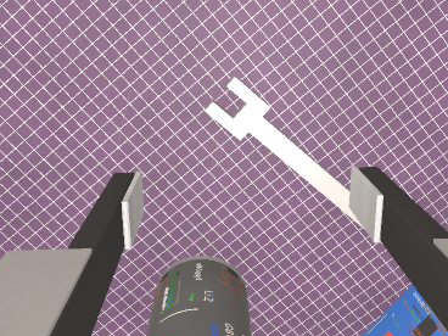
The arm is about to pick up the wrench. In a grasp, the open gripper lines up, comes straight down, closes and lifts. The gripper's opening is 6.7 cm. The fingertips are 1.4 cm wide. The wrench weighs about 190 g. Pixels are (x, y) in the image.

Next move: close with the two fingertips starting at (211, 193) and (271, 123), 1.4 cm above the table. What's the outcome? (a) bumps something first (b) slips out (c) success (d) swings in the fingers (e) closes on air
e
